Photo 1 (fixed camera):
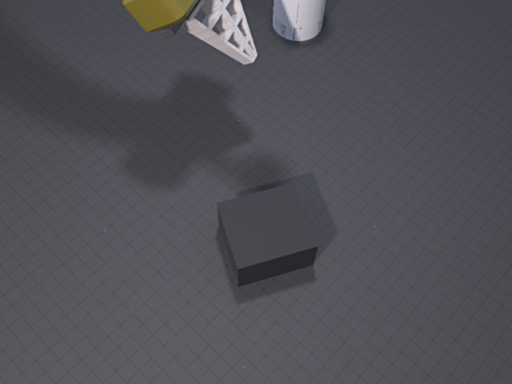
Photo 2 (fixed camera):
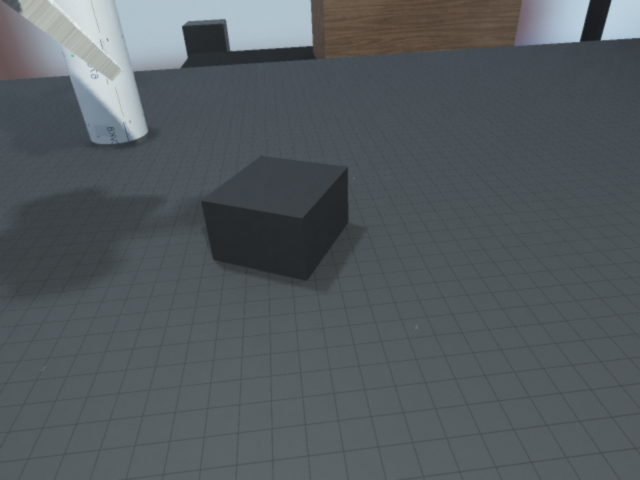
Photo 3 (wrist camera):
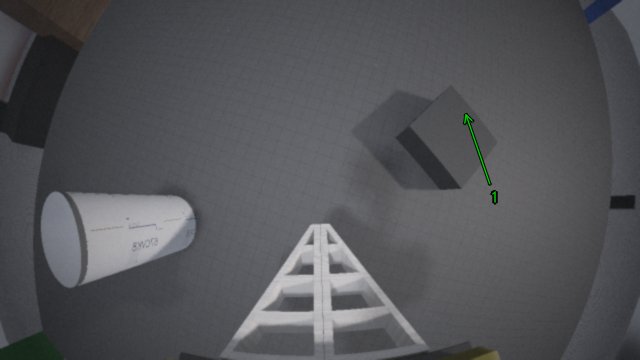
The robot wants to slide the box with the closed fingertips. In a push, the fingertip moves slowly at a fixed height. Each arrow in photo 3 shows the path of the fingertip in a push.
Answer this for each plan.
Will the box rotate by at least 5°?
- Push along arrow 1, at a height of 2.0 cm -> Yes.
